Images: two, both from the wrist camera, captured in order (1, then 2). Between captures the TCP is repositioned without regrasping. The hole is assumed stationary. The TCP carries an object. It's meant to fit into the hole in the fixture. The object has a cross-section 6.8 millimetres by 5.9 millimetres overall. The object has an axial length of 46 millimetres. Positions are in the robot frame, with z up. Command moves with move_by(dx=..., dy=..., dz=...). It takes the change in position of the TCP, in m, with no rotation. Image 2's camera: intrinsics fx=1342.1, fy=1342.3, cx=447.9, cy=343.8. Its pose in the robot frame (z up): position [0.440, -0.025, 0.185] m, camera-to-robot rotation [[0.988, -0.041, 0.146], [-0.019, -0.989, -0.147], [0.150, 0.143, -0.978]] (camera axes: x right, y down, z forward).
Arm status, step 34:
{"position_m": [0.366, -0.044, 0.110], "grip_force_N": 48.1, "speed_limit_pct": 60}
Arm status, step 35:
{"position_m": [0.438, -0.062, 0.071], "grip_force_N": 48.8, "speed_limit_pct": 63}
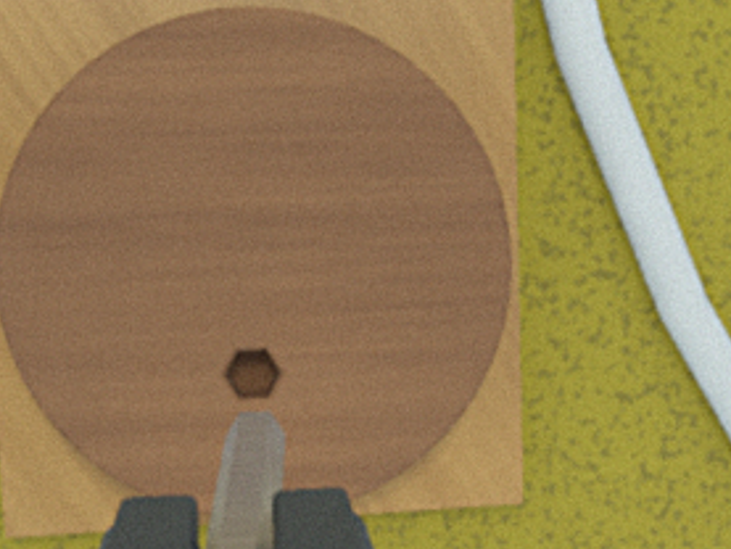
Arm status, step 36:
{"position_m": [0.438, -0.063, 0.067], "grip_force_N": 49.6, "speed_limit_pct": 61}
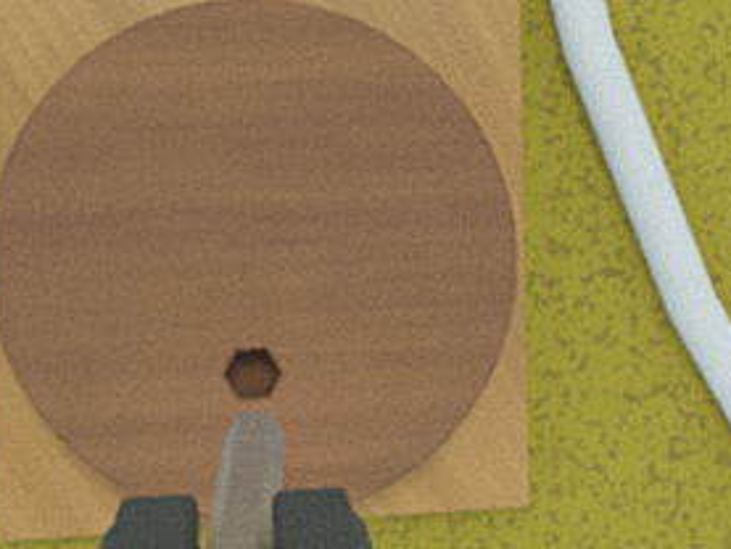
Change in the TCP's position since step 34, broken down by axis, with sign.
[0.072, -0.019, -0.043]

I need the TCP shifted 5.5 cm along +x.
move_by(dx=0.055, dy=0.000, dz=0.000)

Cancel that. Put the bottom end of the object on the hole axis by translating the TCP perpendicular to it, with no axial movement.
move_by(dx=0.000, dy=0.004, dz=0.000)
